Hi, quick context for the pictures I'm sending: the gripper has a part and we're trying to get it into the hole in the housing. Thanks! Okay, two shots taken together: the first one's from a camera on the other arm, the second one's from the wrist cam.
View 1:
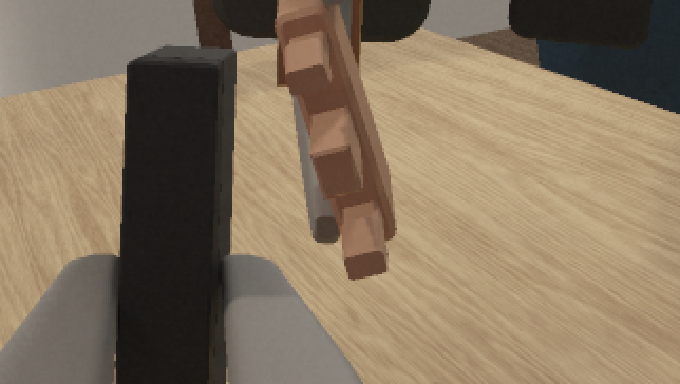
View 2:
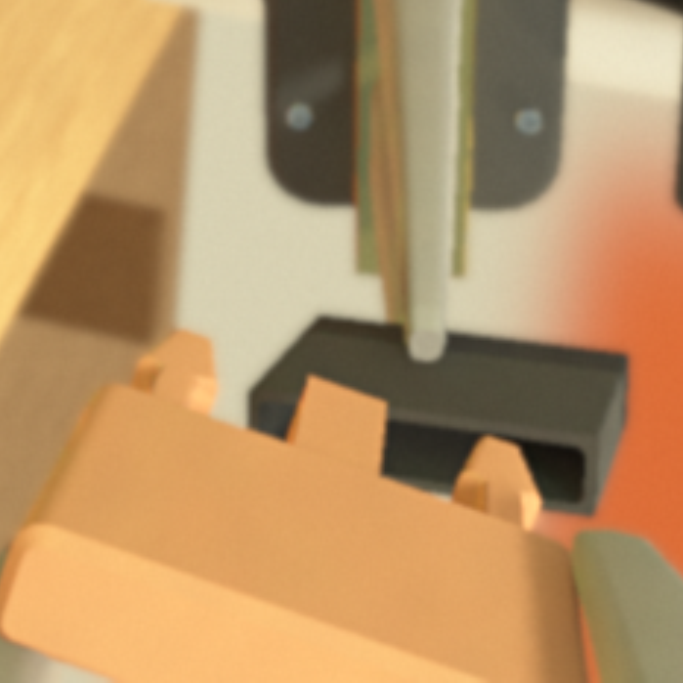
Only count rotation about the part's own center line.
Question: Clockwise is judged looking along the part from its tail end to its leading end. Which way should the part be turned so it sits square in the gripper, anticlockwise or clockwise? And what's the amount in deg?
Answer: Anticlockwise, 18 degrees

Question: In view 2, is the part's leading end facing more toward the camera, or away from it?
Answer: Away

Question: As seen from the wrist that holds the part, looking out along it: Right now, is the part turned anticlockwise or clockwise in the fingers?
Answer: Clockwise

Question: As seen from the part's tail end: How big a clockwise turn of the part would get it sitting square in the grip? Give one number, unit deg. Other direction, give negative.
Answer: -18
